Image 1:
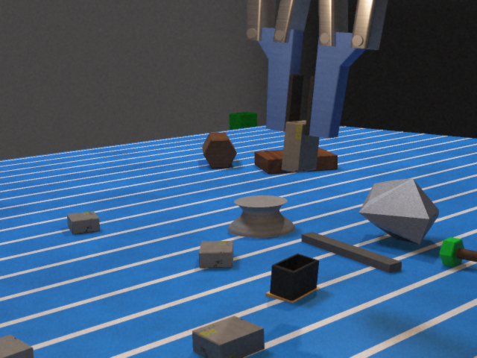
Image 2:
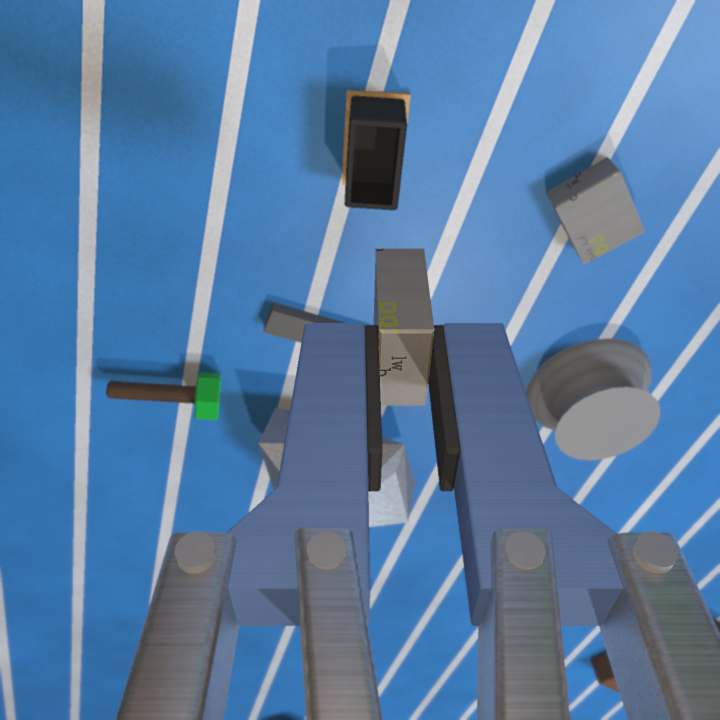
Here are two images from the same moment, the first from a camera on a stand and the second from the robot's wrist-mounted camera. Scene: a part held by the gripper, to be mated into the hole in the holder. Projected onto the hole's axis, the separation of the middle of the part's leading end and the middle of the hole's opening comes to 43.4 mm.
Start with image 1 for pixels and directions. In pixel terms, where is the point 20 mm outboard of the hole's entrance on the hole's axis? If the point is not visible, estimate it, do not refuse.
(299, 222)

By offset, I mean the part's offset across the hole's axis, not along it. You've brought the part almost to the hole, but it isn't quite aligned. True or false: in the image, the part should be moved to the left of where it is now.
False

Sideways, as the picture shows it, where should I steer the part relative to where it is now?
Further right

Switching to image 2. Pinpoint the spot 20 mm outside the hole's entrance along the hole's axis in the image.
(374, 208)

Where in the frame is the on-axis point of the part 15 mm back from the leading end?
(401, 341)

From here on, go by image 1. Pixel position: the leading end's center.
(299, 169)

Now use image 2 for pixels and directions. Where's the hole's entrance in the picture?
(374, 166)

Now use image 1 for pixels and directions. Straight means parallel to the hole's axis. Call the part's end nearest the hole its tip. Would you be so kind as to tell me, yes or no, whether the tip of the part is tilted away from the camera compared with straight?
No

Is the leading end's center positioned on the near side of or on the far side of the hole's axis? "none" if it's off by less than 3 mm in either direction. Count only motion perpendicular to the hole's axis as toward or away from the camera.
Far side

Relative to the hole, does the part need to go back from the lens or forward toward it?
Forward toward the lens, 5 mm.

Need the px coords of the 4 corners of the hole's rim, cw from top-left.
(275, 264), (298, 254), (315, 260), (293, 271)

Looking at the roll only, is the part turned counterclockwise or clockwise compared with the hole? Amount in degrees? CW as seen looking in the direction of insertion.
3.4° counterclockwise

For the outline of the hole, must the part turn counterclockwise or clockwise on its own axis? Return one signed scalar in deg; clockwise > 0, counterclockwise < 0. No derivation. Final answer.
3.4

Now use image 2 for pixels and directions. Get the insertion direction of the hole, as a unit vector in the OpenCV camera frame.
[0.03, -0.65, 0.76]

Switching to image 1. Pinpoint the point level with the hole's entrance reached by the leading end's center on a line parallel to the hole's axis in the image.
(291, 258)

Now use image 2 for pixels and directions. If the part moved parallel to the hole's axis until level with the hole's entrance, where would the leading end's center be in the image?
(392, 180)

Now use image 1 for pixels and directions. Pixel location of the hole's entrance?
(295, 262)

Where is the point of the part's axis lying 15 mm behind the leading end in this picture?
(302, 137)

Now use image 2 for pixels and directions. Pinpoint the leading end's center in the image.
(397, 286)
